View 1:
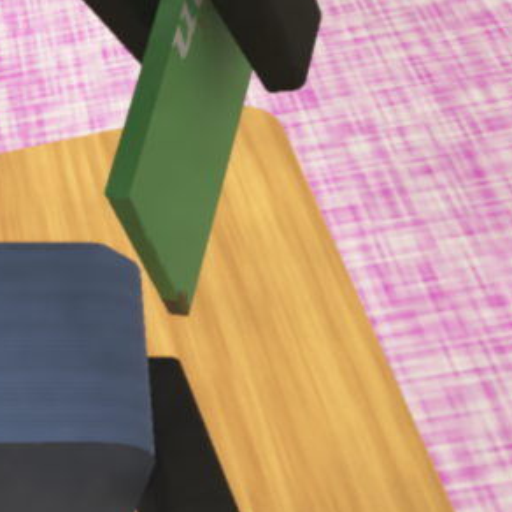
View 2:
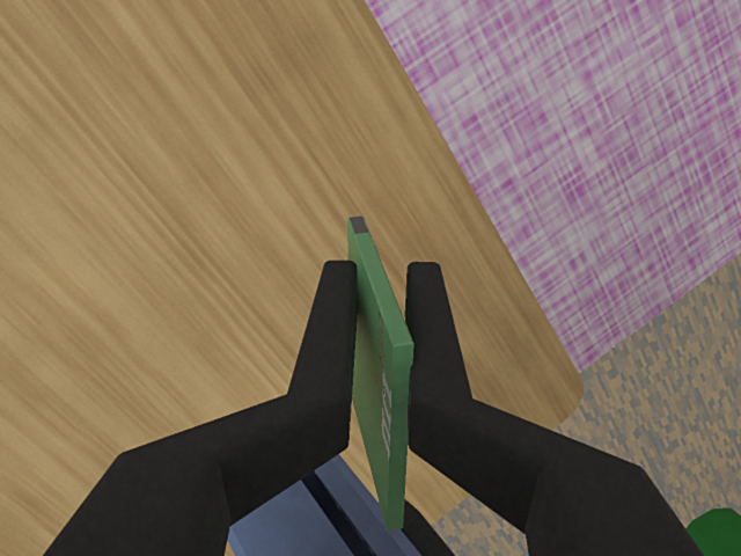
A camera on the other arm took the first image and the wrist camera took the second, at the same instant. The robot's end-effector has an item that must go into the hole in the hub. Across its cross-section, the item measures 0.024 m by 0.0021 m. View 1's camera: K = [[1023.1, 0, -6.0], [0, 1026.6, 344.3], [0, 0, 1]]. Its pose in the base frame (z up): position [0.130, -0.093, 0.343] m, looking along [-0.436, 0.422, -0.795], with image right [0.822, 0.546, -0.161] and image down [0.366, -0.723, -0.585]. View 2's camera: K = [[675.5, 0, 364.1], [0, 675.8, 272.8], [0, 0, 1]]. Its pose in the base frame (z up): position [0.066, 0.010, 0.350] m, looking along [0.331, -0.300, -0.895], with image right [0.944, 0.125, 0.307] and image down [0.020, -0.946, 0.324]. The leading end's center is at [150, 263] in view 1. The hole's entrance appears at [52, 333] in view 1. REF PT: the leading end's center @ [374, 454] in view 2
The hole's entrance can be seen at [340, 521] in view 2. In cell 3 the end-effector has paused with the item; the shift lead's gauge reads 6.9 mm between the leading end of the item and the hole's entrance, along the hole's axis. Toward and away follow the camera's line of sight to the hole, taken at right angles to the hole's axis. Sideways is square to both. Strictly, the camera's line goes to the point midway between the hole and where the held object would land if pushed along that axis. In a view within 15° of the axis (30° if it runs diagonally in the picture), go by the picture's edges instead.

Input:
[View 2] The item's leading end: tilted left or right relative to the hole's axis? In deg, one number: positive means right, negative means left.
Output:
-18
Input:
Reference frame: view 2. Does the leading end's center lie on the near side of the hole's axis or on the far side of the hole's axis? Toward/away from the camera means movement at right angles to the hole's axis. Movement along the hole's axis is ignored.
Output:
far side
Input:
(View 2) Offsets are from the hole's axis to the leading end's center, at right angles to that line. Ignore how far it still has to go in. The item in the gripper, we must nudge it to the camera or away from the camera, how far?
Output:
To the camera, 1 mm.
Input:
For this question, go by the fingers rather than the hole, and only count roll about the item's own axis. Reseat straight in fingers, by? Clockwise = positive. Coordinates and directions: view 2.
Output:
+14°
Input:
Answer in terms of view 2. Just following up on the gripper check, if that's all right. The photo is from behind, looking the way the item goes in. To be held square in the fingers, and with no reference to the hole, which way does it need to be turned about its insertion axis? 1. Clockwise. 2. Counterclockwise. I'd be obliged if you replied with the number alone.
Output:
1
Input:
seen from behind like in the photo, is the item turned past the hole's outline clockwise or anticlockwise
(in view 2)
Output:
clockwise
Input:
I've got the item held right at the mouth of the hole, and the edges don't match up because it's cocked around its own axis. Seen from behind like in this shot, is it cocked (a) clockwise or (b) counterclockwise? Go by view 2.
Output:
a
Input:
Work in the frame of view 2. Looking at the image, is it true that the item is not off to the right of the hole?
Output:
No
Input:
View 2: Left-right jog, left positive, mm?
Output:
9 mm
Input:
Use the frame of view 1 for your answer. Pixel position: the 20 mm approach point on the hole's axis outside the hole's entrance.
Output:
[46, 143]
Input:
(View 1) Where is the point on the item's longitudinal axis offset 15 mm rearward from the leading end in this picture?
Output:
[191, 116]
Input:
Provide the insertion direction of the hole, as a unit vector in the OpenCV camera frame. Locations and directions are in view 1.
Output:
[0.00, 0.90, -0.44]
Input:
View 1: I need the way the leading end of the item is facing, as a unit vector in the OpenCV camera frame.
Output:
[-0.29, 0.92, -0.27]
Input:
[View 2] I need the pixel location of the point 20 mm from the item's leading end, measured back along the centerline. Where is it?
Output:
[375, 350]
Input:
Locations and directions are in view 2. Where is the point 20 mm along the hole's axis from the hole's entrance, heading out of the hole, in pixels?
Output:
[284, 436]
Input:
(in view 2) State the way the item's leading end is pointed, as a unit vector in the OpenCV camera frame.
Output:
[0.00, 0.80, 0.60]
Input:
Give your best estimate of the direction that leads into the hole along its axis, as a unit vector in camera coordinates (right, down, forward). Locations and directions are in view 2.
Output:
[0.33, 0.74, 0.58]
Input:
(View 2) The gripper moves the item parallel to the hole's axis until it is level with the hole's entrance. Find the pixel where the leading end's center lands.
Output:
[389, 482]
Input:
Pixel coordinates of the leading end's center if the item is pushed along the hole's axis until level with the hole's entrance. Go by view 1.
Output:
[155, 333]
